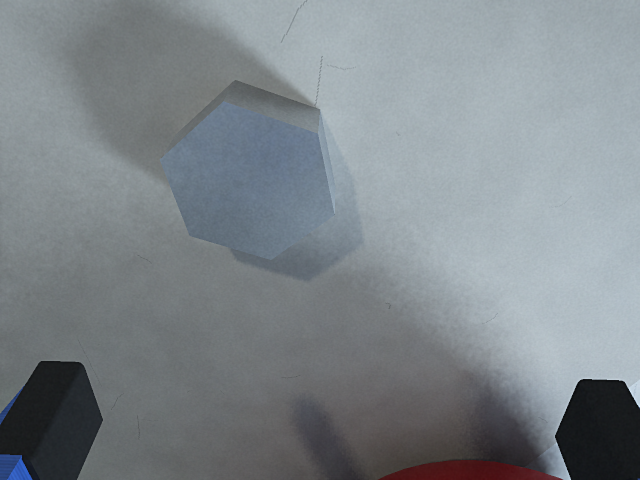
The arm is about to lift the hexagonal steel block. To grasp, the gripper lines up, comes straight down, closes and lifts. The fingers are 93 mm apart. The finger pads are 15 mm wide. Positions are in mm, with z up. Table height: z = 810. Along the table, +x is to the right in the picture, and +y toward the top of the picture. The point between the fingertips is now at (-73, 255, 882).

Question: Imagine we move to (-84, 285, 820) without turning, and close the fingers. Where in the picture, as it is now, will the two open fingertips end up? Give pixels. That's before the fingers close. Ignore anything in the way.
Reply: (119, 128) and (473, 137)

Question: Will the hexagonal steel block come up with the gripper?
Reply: Yes

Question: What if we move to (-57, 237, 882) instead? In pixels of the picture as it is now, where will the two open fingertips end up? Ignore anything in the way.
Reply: (188, 449) and (619, 466)

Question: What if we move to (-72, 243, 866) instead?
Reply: (140, 371) and (534, 385)

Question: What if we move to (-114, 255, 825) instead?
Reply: (30, 232) and (351, 241)

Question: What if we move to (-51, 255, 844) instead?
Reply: (236, 277) and (602, 288)

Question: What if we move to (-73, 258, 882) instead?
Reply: (91, 383) and (568, 399)
